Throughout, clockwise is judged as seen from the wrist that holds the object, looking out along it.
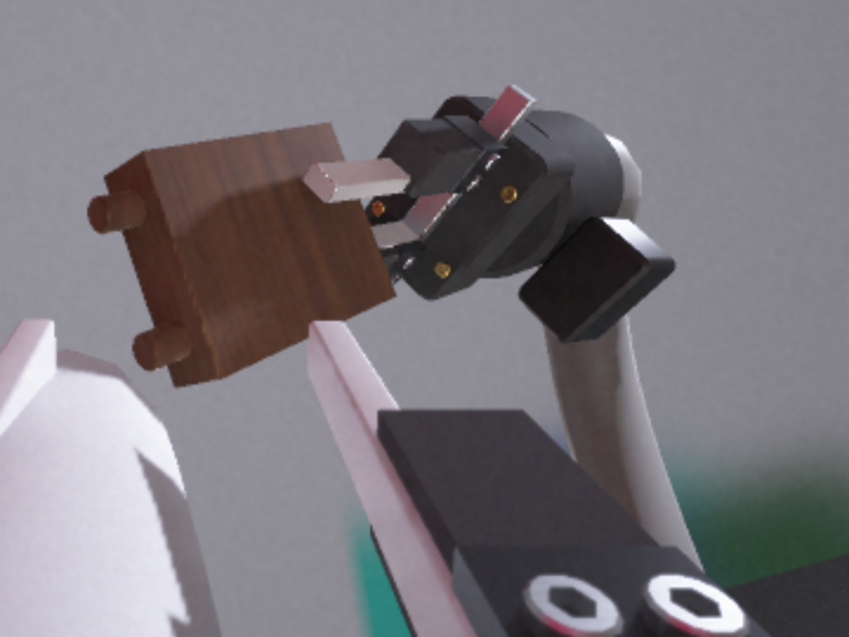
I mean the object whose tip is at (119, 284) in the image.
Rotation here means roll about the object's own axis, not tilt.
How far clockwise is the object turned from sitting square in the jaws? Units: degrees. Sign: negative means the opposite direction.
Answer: -30
